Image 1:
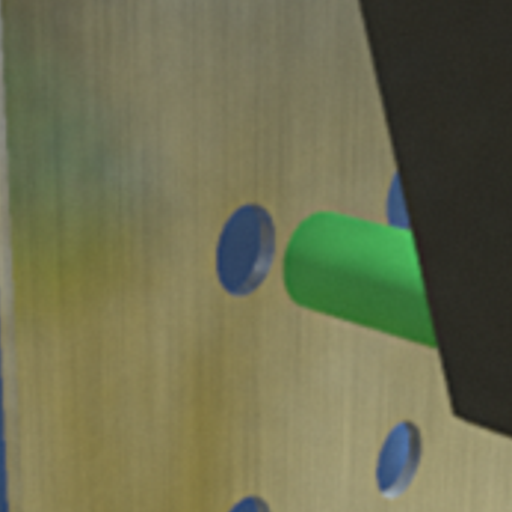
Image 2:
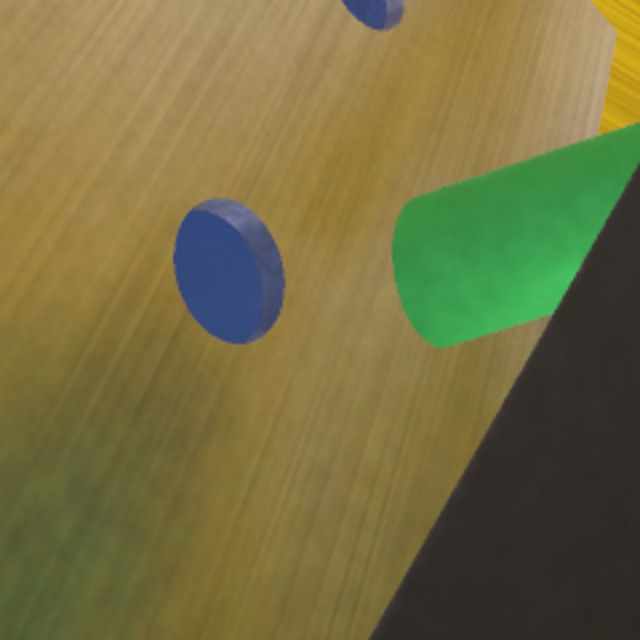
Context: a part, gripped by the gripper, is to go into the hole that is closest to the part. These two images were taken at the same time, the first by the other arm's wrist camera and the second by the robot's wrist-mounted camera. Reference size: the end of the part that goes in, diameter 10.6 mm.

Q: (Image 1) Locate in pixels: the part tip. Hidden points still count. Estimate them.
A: (318, 260)
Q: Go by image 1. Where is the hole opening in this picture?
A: (246, 250)
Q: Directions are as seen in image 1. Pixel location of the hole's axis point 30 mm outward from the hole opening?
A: (469, 301)
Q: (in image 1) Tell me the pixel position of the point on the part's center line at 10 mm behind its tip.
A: (387, 279)
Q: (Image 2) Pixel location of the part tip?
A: (434, 269)
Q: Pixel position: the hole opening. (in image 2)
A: (231, 269)
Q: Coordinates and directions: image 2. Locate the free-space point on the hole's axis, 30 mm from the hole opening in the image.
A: (566, 99)
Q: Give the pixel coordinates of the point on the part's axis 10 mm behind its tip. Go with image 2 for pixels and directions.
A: (559, 229)
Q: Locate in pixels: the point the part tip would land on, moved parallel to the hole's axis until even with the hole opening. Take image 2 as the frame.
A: (271, 349)
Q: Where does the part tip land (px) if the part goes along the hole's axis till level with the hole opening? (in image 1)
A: (212, 236)
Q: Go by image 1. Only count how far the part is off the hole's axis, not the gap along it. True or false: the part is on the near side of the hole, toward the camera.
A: True
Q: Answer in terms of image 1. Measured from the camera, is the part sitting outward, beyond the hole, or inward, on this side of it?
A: Inward
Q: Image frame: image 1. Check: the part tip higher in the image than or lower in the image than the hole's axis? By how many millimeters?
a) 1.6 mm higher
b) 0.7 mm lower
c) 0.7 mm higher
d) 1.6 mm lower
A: c
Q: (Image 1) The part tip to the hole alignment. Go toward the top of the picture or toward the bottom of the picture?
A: down
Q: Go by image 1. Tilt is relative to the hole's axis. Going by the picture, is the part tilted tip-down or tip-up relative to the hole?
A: tip-up
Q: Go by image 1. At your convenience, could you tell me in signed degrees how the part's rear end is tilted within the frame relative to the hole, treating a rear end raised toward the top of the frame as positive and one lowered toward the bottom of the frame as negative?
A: -2°
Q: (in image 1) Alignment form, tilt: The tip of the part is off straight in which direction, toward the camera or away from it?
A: The tip is off straight by 8° away from the camera.
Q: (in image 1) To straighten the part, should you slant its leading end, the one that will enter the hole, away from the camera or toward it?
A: toward
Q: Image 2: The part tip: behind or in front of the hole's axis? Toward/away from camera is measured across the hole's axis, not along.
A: behind
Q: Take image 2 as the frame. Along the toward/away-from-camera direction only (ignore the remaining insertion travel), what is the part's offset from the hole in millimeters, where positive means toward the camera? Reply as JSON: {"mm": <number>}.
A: {"mm": -0.9}
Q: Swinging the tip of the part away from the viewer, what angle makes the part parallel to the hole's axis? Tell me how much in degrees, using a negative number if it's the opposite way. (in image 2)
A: 4
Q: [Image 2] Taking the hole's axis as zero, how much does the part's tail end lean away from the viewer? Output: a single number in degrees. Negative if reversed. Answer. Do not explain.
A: 4
